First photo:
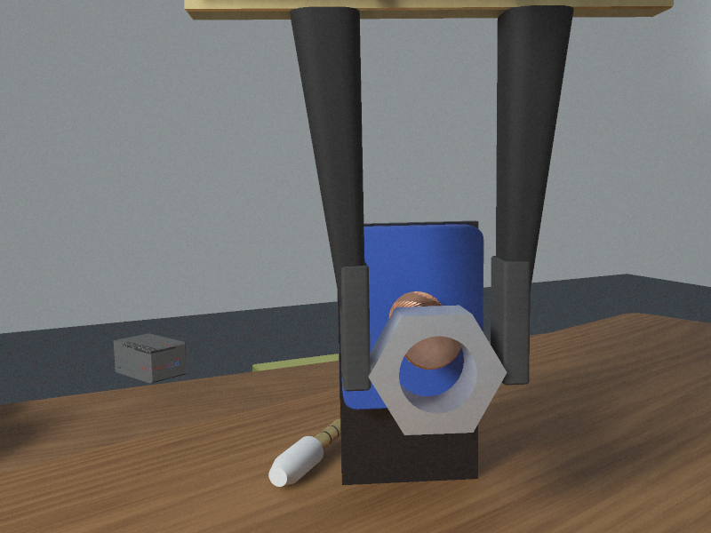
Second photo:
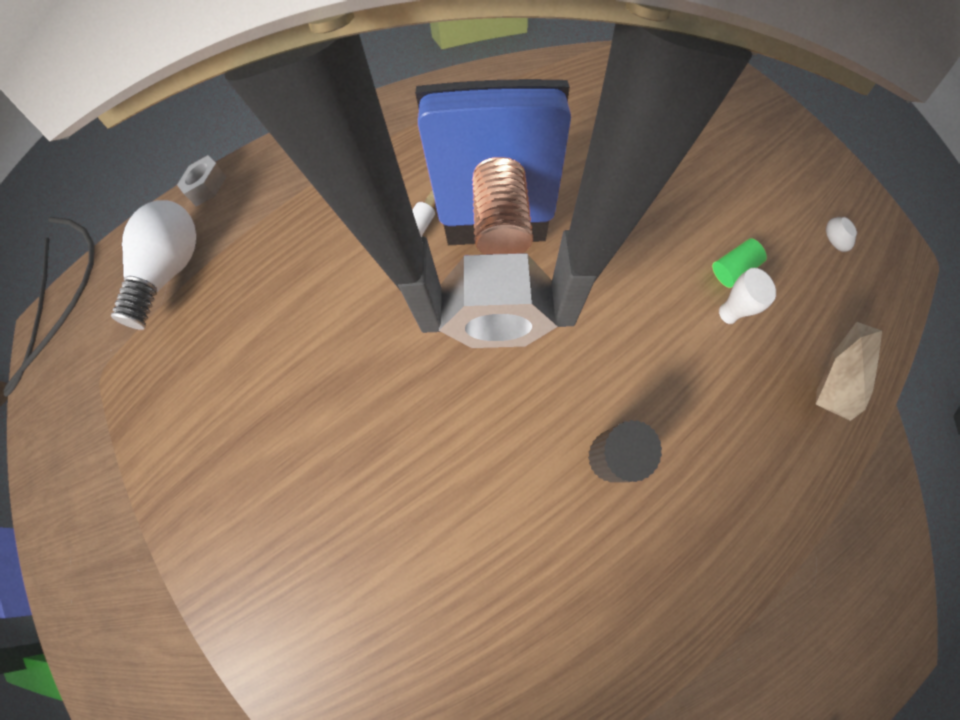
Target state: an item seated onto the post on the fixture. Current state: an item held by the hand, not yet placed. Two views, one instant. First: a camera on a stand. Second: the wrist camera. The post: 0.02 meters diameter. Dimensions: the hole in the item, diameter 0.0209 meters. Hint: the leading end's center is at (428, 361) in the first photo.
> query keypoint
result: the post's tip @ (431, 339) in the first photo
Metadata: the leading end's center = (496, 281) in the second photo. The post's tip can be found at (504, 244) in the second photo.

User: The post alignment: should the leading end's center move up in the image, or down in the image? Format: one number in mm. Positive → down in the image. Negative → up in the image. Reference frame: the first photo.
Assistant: -3
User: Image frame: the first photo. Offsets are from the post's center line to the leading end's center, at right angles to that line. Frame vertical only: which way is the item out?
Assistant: Toward the bottom
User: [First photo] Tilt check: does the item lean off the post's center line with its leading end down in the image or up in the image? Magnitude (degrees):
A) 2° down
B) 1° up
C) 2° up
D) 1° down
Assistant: A
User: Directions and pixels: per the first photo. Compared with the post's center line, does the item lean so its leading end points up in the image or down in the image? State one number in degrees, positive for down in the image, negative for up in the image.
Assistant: 2
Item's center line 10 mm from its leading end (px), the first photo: (433, 368)
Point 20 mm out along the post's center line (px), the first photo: (444, 355)
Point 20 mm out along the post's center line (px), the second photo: (507, 297)
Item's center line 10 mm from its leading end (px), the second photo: (497, 308)
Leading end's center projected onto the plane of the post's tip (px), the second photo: (494, 250)
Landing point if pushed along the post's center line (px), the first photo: (421, 350)
